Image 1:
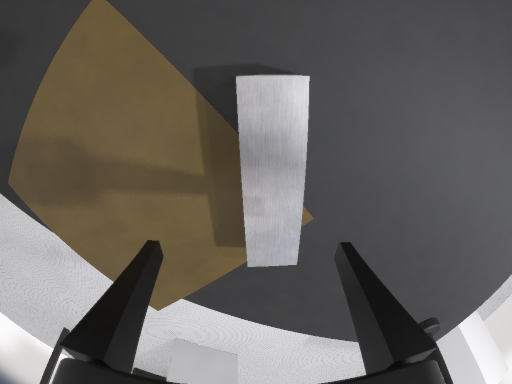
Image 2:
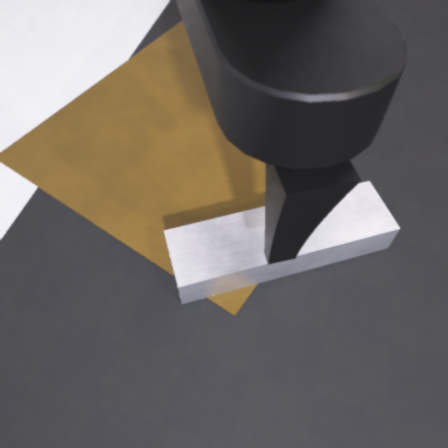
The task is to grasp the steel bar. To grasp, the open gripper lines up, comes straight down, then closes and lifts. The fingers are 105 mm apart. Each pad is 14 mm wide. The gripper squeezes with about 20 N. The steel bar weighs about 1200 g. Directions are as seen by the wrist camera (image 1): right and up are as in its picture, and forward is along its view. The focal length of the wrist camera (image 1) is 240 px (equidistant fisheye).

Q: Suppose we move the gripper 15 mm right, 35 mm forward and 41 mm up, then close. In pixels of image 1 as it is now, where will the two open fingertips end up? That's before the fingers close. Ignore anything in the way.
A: (198, 182) and (341, 184)

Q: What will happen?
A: It's held firmly, and lifts cleanly.
